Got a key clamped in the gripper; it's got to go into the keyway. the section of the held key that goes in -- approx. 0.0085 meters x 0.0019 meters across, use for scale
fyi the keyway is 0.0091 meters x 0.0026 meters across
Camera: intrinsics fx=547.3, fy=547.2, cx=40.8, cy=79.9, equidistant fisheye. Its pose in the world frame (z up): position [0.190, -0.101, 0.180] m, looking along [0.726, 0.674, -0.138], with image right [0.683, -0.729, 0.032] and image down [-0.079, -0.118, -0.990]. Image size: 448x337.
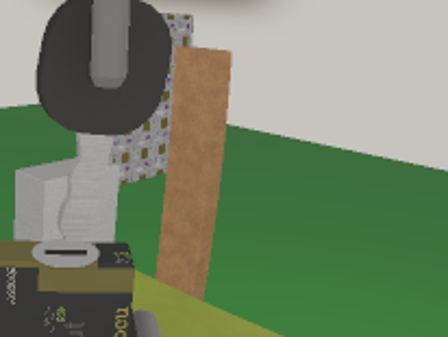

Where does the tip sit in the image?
(70, 238)

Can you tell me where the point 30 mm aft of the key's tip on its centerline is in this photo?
(100, 97)

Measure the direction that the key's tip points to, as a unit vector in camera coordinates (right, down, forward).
[-0.18, 0.97, 0.15]

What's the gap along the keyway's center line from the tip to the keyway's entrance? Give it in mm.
4.9 mm

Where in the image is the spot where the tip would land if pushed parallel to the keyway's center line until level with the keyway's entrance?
(69, 259)

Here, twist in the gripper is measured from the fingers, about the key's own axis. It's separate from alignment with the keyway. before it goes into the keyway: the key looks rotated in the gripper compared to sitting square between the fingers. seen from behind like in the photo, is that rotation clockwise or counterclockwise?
counterclockwise

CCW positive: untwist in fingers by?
-23°

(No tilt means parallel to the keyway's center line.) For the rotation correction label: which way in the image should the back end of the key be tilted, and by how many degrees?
Left, 9°

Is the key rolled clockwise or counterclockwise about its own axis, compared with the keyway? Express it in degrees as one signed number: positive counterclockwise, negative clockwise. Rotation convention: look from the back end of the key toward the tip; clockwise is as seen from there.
23

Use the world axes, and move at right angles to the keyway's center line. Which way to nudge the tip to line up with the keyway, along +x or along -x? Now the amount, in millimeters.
+x, 2.2 mm

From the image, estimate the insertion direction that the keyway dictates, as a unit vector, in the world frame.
[0.01, -0.01, -1.00]

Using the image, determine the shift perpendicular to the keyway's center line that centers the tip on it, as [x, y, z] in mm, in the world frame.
[2.2, 2.9, 0.0]

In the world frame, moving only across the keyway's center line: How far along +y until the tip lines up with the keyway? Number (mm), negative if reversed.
2.9

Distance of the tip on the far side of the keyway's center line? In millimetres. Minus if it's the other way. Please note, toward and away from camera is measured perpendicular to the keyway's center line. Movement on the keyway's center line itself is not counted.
-3.5
